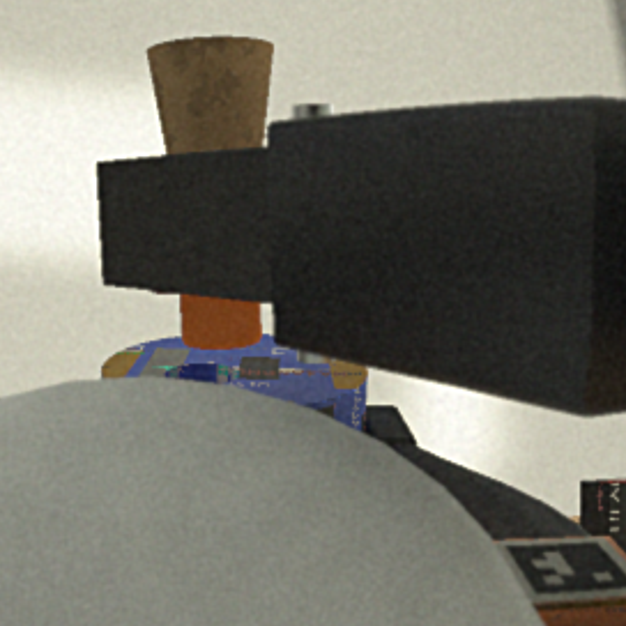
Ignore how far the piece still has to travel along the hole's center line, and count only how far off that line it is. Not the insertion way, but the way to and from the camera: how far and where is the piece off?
11.9 mm too close to the camera
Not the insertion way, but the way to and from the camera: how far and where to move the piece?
11.9 mm farther from the camera
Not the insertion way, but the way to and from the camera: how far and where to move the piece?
11.9 mm farther from the camera
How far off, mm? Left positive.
-3.9 mm
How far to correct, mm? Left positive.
3.9 mm
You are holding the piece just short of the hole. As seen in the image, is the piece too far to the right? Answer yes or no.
Yes
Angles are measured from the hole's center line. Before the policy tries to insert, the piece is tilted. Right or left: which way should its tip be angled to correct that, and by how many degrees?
Left, 2 degrees
